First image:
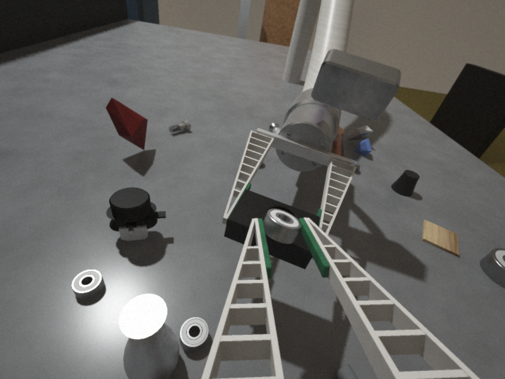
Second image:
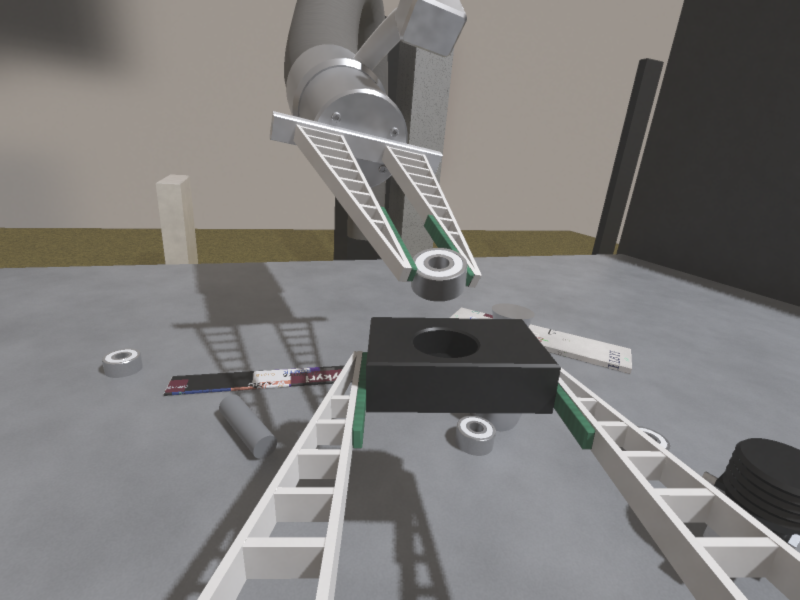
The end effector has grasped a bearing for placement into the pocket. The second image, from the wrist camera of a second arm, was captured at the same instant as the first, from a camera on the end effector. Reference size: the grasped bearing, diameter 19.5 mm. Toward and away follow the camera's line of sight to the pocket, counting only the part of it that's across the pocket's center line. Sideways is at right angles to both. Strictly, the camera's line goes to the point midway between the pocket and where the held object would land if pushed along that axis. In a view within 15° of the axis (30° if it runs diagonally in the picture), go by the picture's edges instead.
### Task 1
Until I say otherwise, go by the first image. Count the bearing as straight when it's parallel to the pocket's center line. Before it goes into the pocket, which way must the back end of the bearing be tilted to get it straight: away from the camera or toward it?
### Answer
The back end must be tilted 20° toward the camera.
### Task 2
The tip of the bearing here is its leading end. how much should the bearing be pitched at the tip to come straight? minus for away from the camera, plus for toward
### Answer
-20°
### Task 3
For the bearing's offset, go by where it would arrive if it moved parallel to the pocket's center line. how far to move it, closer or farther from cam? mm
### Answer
farther, 24.7 mm
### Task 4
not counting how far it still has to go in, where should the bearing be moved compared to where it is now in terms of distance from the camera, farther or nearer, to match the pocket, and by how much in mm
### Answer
farther, 24.7 mm
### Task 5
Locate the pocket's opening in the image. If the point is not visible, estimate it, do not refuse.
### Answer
(282, 217)
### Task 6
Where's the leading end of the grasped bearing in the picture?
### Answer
(278, 232)
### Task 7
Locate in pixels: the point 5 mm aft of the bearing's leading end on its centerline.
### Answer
(281, 224)
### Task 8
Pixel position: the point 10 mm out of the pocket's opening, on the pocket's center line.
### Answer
(287, 205)
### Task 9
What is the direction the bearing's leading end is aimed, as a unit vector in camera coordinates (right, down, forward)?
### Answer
[-0.35, 0.87, 0.34]
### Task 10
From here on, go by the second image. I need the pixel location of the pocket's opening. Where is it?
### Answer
(445, 341)
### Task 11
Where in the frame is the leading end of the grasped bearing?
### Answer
(438, 284)
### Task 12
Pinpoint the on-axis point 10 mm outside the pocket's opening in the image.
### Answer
(447, 311)
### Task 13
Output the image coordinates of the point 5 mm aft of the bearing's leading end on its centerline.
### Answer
(438, 272)
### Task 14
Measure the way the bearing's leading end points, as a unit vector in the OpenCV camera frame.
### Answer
[0.04, 0.77, 0.63]
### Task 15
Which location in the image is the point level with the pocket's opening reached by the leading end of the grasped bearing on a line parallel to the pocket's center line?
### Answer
(436, 311)
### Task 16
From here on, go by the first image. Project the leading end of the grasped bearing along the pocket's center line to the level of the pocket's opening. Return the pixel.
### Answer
(273, 244)
